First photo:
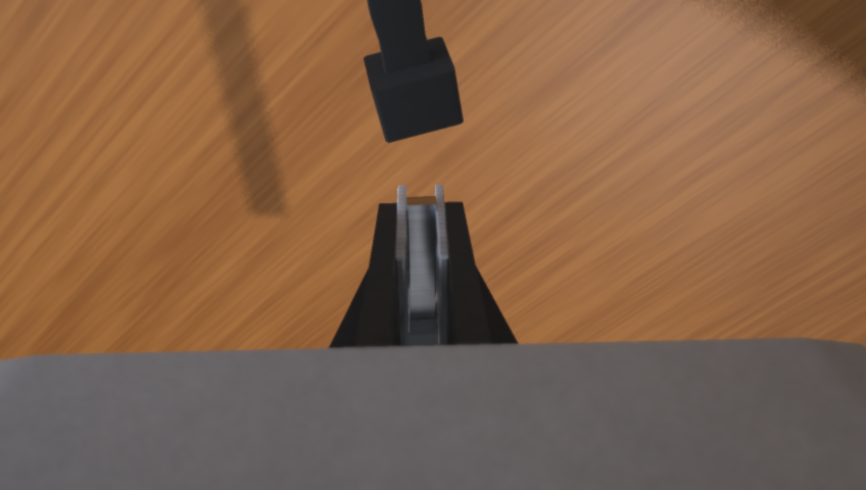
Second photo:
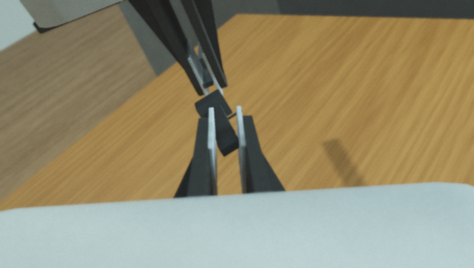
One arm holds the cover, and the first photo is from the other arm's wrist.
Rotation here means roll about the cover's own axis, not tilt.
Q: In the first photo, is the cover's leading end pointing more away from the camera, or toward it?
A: away
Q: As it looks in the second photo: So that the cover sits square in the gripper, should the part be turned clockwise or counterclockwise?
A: clockwise
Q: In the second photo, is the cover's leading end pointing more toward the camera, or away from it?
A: away
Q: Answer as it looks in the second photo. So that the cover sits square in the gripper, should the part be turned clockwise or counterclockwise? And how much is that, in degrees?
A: clockwise, 27°
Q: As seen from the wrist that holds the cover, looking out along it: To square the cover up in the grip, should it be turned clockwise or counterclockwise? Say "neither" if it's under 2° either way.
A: clockwise
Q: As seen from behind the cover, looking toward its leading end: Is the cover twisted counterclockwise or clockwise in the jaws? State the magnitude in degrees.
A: counterclockwise, 27°
